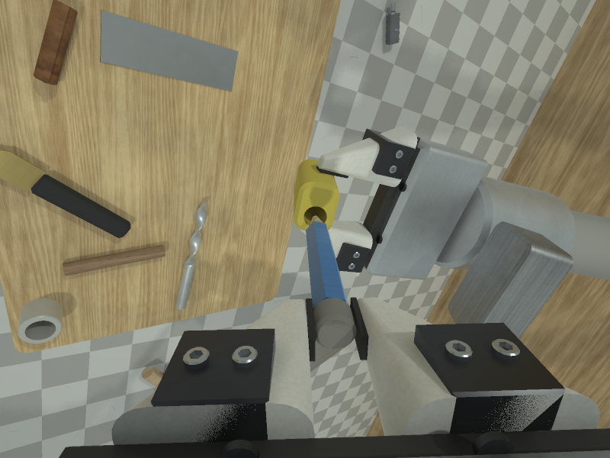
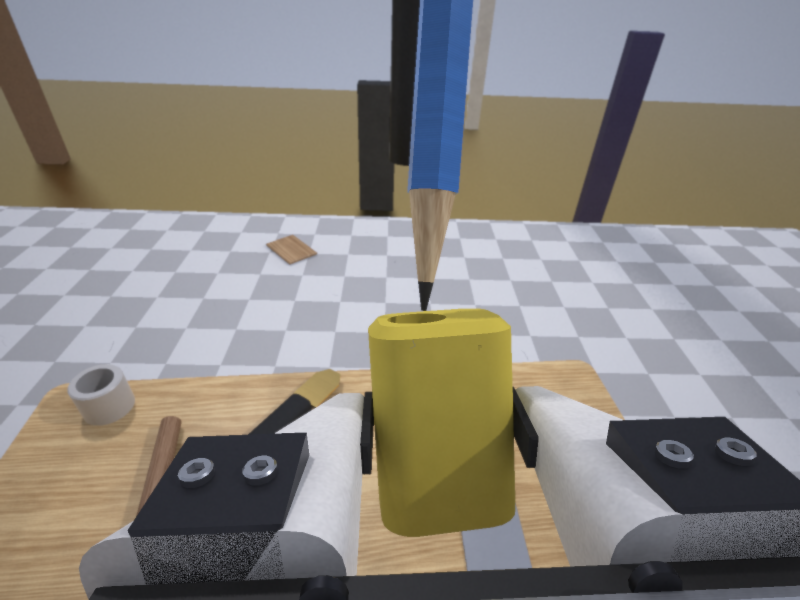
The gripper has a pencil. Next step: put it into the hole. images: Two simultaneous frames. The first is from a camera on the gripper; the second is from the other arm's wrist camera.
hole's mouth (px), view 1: (315, 217)
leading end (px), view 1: (314, 215)
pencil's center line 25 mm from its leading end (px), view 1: (317, 233)
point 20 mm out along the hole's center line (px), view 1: (317, 236)
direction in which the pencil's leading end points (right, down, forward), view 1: [-0.03, -0.36, 0.93]
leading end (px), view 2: (423, 310)
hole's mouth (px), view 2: (416, 318)
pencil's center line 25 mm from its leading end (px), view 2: (433, 182)
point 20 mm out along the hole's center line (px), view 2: (411, 215)
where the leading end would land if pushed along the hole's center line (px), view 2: (424, 317)
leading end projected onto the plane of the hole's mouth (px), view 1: (314, 213)
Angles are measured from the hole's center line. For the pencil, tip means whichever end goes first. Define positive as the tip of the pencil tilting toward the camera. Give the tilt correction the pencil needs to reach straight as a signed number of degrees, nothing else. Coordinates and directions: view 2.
-2
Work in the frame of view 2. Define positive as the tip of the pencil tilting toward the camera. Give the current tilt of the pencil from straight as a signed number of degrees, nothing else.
2
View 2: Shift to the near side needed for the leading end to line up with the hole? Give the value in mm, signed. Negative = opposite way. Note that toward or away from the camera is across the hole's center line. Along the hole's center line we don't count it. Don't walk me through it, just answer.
1
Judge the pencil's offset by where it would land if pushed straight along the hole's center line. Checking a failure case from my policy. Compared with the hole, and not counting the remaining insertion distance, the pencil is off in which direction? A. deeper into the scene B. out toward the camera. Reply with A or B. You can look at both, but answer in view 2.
A
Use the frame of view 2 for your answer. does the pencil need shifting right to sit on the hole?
no
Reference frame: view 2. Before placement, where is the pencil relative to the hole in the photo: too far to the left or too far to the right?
It's too far to the right.
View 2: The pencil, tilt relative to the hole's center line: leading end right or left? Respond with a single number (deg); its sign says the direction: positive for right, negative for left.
-7
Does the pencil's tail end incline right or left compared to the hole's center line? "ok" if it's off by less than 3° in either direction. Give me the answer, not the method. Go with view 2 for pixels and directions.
right
